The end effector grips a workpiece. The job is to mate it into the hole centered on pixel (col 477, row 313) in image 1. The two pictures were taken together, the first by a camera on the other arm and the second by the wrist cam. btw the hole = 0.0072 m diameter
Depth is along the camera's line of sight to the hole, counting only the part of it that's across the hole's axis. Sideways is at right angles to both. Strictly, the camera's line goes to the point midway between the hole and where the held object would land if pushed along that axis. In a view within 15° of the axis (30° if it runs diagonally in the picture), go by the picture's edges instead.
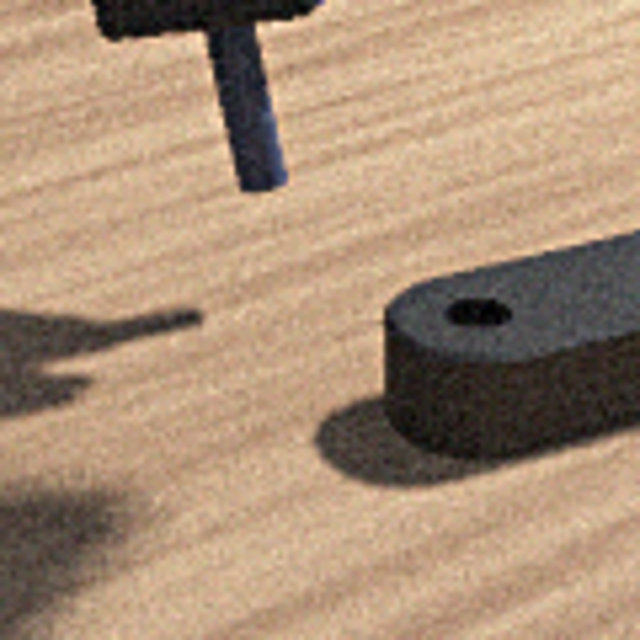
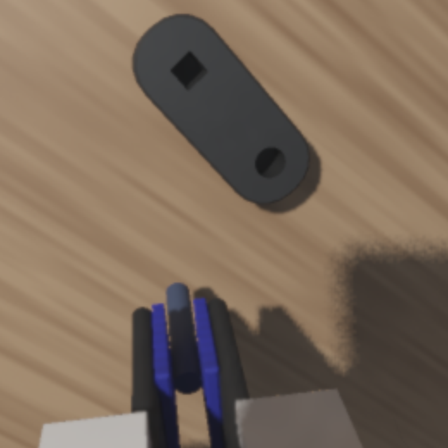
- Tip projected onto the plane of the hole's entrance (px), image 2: [176, 289]
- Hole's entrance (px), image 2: [270, 162]
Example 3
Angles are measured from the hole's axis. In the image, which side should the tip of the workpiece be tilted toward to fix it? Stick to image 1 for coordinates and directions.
Left
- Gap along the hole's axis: 2 mm
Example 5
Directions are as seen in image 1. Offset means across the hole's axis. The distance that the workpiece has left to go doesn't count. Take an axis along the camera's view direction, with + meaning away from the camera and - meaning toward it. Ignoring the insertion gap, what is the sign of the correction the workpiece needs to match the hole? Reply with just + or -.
-
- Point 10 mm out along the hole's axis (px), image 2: [282, 171]
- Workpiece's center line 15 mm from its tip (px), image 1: [235, 54]
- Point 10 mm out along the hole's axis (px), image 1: [477, 223]
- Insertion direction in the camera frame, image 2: [-0.11, -0.31, 0.94]
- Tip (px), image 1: [264, 185]
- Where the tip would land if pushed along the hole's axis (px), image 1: [264, 199]
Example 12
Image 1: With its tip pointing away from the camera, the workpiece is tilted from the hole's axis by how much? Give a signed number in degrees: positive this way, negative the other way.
-5
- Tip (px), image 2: [177, 292]
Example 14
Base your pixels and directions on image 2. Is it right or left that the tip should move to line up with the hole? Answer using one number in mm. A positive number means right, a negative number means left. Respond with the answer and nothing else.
34
